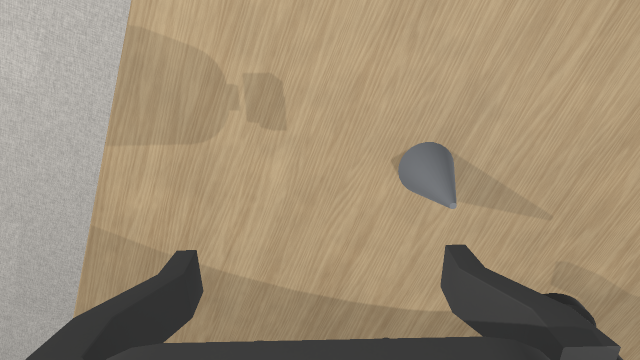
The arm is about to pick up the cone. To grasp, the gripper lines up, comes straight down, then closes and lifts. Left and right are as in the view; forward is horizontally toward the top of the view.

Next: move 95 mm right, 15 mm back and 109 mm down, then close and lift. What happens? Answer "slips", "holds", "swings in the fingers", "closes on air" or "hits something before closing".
holds

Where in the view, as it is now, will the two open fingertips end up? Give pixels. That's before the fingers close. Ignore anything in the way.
[375, 197] and [525, 194]

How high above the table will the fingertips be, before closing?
70 mm

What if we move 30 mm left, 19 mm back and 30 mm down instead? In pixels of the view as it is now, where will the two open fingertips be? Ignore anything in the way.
[164, 267] and [366, 263]

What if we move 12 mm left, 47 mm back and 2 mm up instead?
[185, 354] and [407, 349]

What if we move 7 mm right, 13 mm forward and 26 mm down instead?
[226, 217] and [444, 213]

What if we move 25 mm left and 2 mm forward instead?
[143, 267] and [387, 262]
